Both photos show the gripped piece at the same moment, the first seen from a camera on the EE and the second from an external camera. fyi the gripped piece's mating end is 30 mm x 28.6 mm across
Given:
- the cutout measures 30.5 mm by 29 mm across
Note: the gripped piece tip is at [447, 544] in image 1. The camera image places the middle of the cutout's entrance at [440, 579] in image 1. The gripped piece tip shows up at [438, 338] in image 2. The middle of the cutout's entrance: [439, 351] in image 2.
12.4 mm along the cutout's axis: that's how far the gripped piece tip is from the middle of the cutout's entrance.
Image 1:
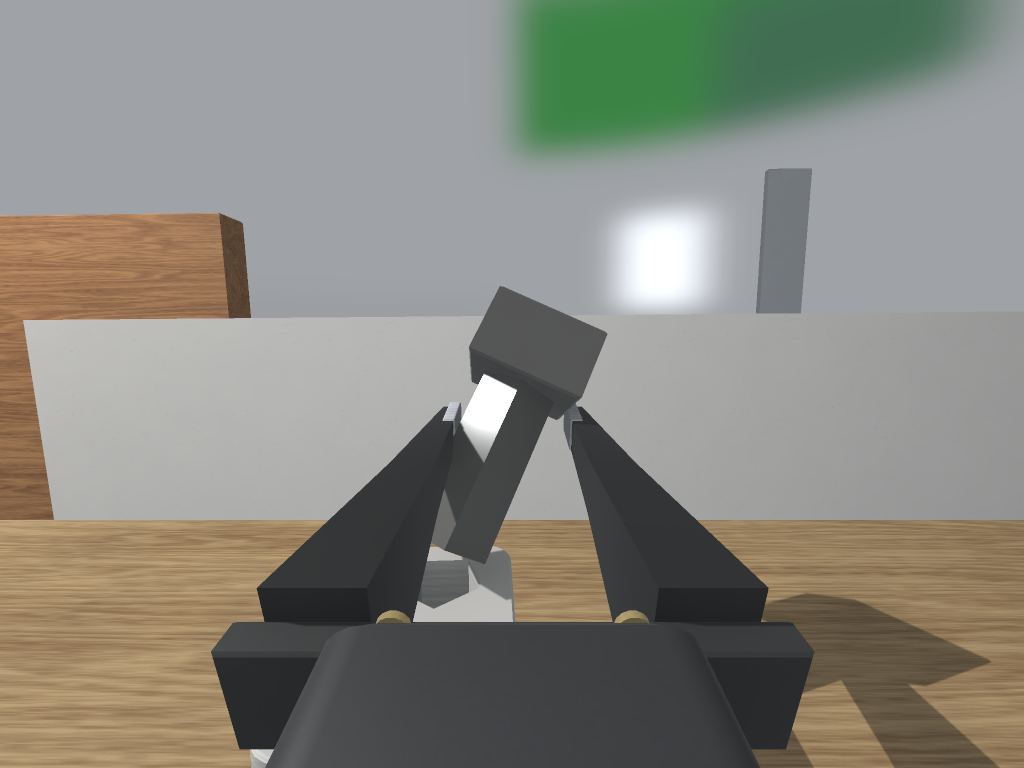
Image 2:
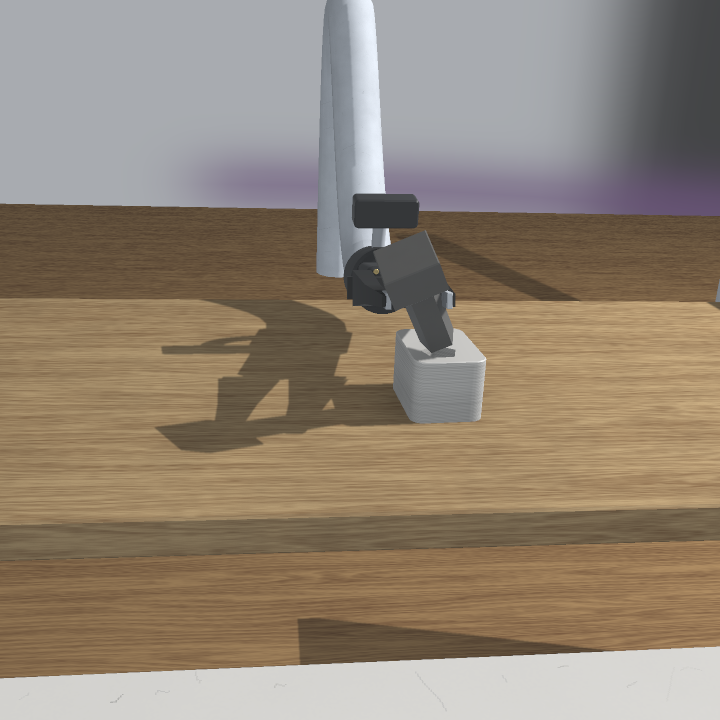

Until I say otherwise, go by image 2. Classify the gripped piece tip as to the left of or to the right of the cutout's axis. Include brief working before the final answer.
Lower end at [438, 338], cutout at [439, 351]
Gap along the axis ≈ 12.4 mm
Pushed straight in, it lands at [437, 352]
Its miss has a component of 2.5 px to the left
Scale that way ≈ 1.2 px/mm
Offset = 2.5 / 1.2 = 2.1 mm
So: left
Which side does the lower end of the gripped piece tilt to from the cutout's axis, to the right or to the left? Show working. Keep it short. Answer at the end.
Lower end at [438, 338]
50 mm back along its center line: [421, 296]
If it were straight, that would be at [442, 280]
The difference has a component of 19.5 px to the left
At about 1.25 px/mm, that's 19.5 / 1.25 = 15.6 mm
Its top leans asin(15.6 / 50) = 18° that way, so its lower end points to the right
So: right
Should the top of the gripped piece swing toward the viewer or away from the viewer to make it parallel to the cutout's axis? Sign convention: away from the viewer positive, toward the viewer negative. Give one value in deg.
29
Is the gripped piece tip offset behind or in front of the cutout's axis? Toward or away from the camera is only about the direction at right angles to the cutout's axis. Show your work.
Image 2: lower end at [438, 338], cutout at [439, 351]
Image 1: lower end at [447, 544], cutout at [440, 579]
Let g be the gap along the axis, d the offset away from image 2's camera, and s the offset to the right in image 2
s ≈ -2.1 mm
In image 2 it looks 10.8 mm out along the axis: 0.94 g + 0.33 d = 10.8
In image 1 it looks 11.4 mm out along the axis: 0.85 g - 0.48 d + 0.22 s = 11.4
Solving: g = 12.4 mm, d = -2.7 mm
So: in front
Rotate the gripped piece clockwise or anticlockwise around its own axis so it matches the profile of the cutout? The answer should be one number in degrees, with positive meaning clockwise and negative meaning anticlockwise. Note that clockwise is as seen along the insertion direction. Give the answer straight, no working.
-3
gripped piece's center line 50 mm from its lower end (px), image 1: [503, 422]
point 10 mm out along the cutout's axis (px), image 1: [439, 554]
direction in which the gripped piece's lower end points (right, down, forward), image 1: [-0.40, 0.88, -0.26]
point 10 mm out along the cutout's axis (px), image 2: [440, 340]
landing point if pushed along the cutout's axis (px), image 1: [448, 576]
